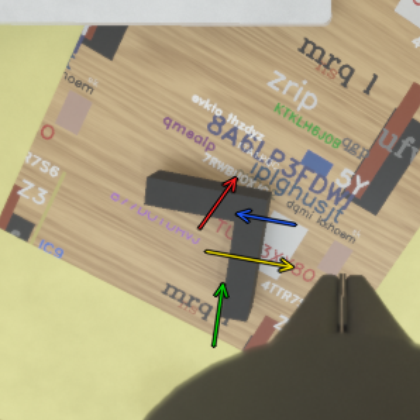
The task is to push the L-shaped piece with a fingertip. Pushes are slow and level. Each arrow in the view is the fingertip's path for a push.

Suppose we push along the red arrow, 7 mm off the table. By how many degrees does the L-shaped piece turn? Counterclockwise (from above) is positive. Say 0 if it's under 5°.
-25

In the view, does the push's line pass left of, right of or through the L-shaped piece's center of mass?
Left of it

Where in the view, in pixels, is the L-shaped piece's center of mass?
(226, 231)

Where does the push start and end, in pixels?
From (199, 228) to (235, 178)
